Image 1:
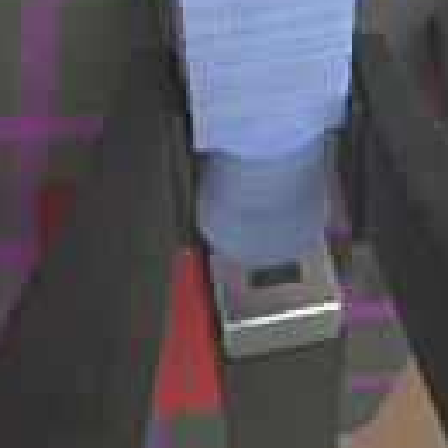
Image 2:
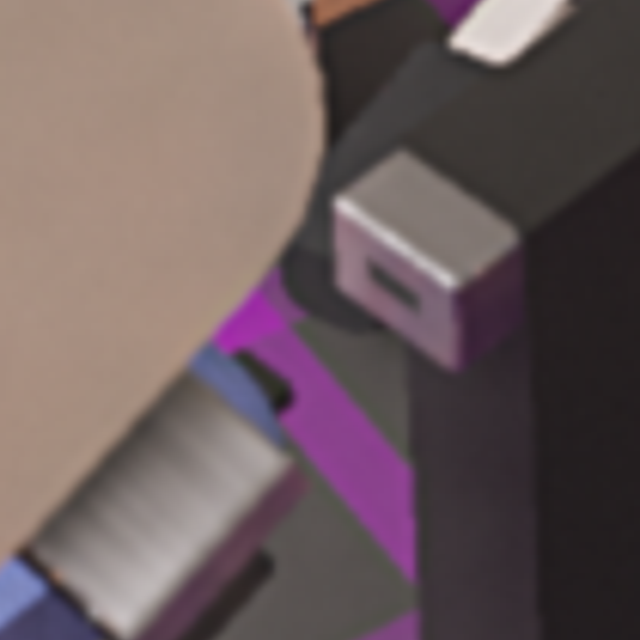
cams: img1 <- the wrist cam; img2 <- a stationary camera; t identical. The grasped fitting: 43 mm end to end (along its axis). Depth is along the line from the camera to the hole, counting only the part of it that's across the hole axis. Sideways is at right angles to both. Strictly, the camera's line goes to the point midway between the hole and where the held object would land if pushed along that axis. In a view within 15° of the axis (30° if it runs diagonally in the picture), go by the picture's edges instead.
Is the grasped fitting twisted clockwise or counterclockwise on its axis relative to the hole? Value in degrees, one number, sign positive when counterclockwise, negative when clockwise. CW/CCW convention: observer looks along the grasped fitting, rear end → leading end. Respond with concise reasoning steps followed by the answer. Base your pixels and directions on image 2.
Across its leading end, its midline runs from (243, 354) to (295, 394)
Matched to the hole, that would run from (243, 354) to (295, 394)
So it's rolled about 0°
=> 0

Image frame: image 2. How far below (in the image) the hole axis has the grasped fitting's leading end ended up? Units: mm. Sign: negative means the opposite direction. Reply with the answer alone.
-0.4

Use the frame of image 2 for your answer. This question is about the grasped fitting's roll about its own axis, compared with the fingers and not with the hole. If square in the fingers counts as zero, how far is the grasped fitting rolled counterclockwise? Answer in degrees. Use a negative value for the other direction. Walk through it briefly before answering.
Across its leading end, its midline runs from (243, 354) to (295, 394)
Square in the fingers, that would run from (243, 351) to (295, 397)
So it's rolled about 8° counterclockwise
=> +8

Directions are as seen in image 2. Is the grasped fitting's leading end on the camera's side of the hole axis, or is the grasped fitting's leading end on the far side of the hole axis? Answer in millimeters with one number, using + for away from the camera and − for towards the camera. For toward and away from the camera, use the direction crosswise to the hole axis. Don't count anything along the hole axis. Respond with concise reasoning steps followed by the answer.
Image 2: leading end at (269, 374), hole at (394, 287)
Image 1: leading end at (264, 232), hole at (274, 275)
Let g be the gap along the axis, d the offset away from image 2's camera, and s the offset downward in image 2
s ≈ -0.4 mm
In image 2 it looks 12.4 mm out along the axis: 0.88 g + 0.47 d = 12.4
In image 1 it looks 4.6 mm out along the axis: 0.48 g + 0.8 d + 0.35 s = 4.6
Solving: g = 16.1 mm, d = -3.7 mm
=> -3.7
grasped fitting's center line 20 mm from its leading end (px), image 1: (261, 122)
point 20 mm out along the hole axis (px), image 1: (273, 183)
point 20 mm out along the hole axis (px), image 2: (221, 417)
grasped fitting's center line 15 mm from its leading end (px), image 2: (134, 475)
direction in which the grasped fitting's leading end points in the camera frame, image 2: [0.73, -0.40, 0.55]
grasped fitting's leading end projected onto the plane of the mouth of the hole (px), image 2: (408, 270)
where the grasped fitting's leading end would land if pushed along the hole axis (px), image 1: (265, 303)

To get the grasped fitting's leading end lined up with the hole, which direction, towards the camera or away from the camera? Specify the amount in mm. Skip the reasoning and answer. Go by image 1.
3.6 mm away

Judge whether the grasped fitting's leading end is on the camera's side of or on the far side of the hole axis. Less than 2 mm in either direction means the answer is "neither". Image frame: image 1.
camera's side
